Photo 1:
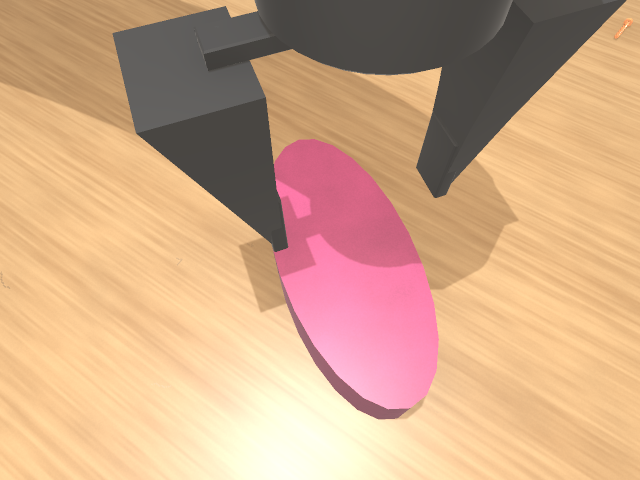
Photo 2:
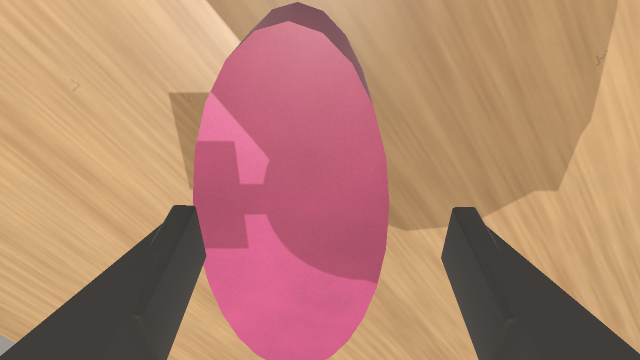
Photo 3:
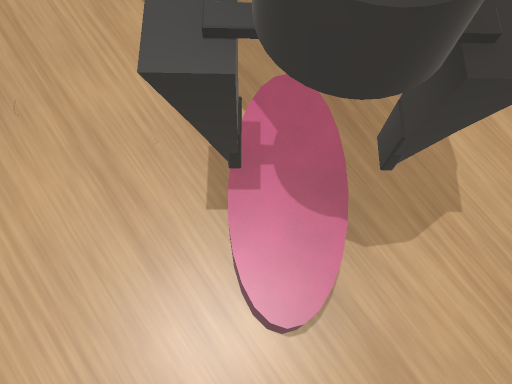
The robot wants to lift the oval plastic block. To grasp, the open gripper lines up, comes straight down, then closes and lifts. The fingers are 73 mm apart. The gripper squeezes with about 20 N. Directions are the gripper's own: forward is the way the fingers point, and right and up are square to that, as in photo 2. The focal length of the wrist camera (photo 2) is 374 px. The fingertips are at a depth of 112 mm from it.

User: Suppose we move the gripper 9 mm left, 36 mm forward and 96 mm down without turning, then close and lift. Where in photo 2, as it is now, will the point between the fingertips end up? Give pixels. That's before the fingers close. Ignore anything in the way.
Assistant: [304, 330]

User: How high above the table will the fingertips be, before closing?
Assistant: 12 mm

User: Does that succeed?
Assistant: No

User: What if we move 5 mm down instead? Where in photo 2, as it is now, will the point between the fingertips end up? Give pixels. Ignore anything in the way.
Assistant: [323, 244]

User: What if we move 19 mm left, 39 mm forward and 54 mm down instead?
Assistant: [282, 268]

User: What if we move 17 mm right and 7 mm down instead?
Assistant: [377, 250]
